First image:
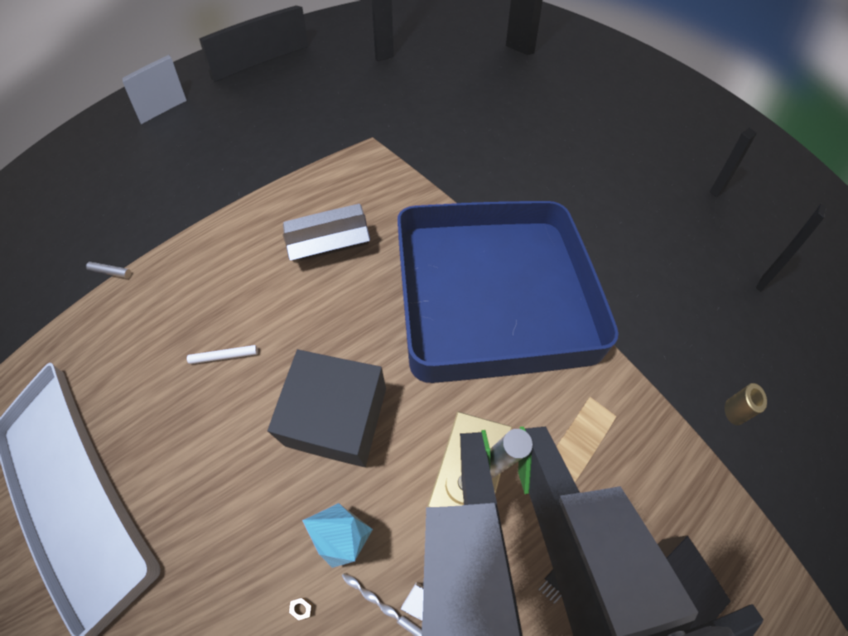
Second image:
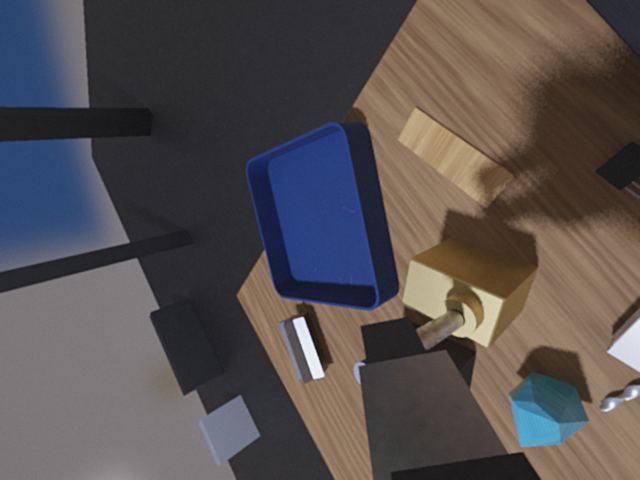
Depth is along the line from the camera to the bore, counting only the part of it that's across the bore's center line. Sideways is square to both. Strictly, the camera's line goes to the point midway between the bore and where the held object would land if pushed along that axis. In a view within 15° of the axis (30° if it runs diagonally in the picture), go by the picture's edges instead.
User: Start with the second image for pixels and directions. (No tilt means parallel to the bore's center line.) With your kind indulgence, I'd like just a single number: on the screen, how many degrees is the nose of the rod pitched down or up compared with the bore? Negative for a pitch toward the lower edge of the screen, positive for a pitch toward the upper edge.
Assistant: -4.3°

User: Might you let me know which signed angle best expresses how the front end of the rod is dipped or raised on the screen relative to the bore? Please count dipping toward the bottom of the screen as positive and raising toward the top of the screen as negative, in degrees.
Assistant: +4.3°

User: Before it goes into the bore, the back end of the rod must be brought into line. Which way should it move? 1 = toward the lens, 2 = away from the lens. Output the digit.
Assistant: 2

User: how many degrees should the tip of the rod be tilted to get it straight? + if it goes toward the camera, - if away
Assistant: +4.7°
